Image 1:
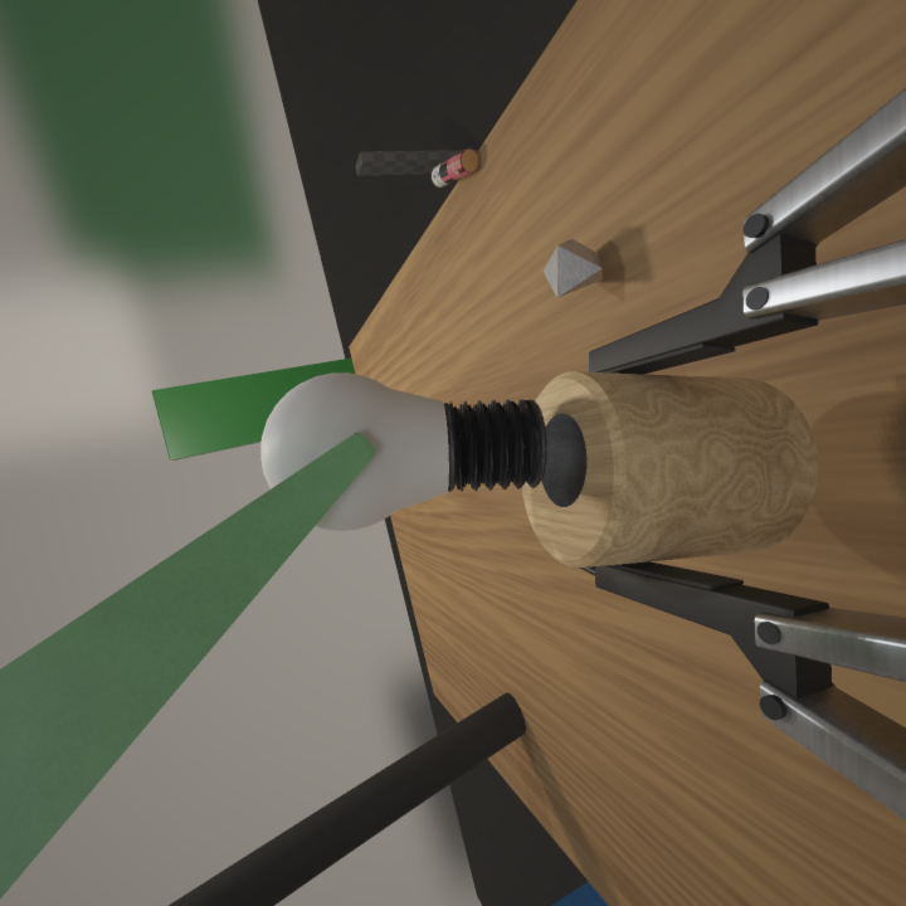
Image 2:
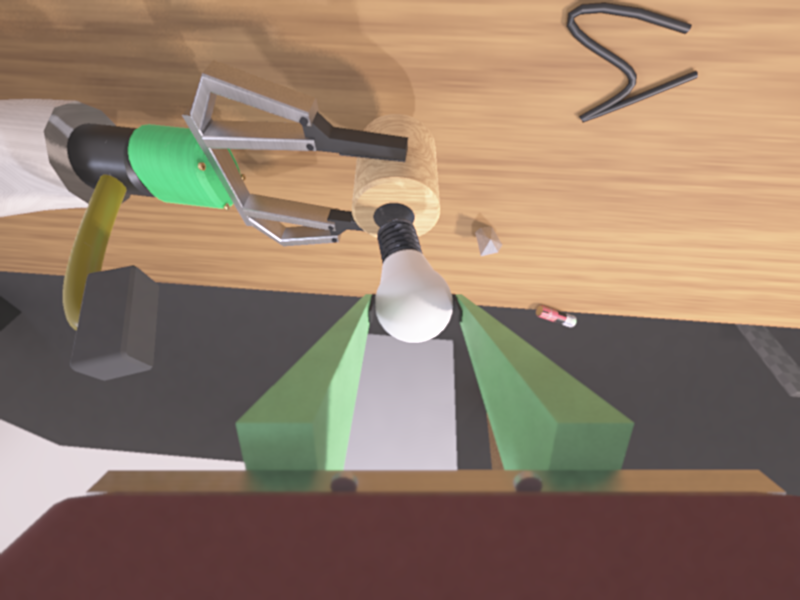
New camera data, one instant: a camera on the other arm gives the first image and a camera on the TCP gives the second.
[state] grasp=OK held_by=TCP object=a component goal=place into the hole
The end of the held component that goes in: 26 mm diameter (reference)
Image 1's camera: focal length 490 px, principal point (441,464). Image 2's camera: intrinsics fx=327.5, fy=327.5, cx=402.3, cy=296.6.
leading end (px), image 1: (534,443)
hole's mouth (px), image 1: (560,460)
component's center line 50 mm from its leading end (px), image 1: (357,451)
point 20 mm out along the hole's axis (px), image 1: (495,461)
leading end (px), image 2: (396,232)
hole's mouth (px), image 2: (394,217)
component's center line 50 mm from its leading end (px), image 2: (412,297)
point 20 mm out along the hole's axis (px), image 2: (393,242)
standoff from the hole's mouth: 7 mm
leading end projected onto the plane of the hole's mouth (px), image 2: (396,223)
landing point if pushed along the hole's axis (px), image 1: (558,443)
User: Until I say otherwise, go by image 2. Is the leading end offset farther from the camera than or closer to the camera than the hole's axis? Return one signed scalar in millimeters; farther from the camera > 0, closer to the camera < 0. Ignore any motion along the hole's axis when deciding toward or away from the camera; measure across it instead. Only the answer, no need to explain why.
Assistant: 5
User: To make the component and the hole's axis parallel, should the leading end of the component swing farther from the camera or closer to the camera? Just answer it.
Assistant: closer
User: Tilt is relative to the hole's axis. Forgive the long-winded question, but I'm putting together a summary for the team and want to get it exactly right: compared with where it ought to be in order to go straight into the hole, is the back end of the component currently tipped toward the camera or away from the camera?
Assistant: Toward
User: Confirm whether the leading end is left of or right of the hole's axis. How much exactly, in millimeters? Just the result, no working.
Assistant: right, 1 mm
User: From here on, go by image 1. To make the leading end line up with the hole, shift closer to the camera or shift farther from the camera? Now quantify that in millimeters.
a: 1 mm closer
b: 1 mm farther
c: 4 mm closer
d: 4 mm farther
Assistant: a
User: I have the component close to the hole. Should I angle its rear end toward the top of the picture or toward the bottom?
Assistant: Top
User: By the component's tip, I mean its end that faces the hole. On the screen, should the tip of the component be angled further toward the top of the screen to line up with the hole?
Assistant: No
